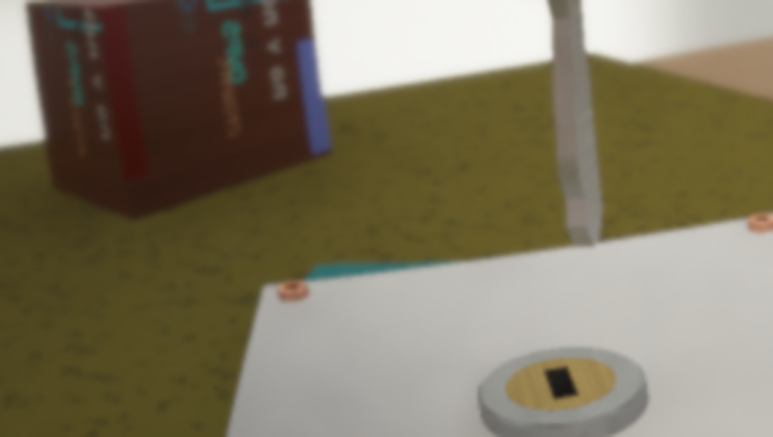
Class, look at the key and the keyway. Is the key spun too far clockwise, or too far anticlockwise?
clockwise

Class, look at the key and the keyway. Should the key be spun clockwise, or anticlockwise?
anticlockwise

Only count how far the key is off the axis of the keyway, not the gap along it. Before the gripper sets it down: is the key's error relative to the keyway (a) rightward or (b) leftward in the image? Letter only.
a

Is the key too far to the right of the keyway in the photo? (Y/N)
Y
